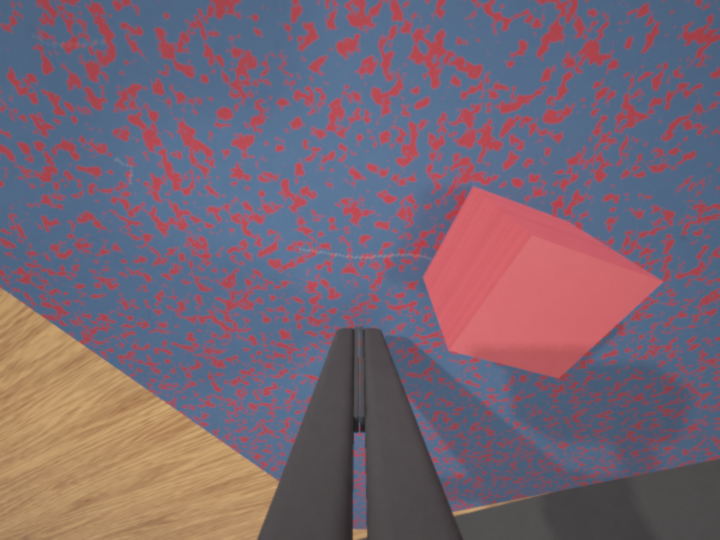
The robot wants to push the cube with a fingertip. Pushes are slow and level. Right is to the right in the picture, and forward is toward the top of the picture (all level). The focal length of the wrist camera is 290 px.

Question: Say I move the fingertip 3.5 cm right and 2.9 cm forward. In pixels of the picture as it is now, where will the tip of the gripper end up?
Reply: (483, 258)

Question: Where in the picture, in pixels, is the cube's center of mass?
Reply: (514, 278)

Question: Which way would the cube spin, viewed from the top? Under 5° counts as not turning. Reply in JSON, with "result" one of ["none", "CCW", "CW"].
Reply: {"result": "CW"}

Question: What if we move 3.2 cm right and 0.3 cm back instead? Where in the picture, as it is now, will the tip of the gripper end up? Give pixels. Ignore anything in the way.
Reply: (452, 340)

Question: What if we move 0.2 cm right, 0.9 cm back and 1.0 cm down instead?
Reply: (364, 332)
